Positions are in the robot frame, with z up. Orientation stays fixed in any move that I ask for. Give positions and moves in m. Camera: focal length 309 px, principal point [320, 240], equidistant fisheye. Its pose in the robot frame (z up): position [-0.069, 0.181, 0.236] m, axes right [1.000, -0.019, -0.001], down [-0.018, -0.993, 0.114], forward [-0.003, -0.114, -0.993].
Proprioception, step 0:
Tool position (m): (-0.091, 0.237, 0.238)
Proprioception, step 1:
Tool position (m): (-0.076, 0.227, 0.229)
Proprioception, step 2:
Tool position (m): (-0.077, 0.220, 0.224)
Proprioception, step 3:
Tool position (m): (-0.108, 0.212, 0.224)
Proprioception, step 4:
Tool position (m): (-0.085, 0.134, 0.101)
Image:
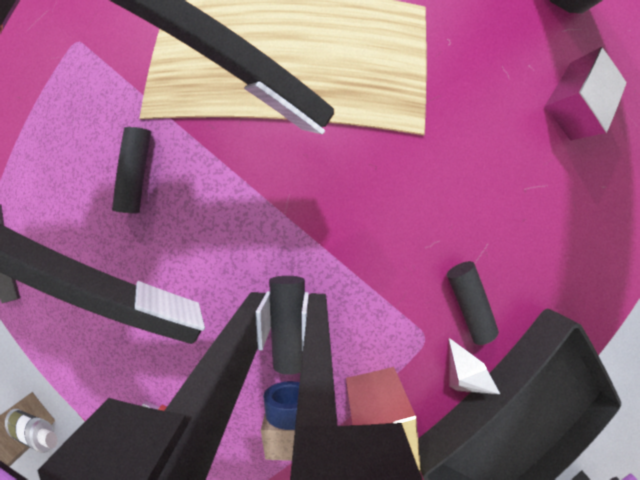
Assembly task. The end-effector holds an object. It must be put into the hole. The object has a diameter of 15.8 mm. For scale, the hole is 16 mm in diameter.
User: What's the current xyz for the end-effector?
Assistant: (-0.085, 0.134, 0.101)
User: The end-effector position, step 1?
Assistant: (-0.076, 0.227, 0.229)
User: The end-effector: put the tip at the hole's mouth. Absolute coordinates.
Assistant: (-0.085, 0.121, 0.106)
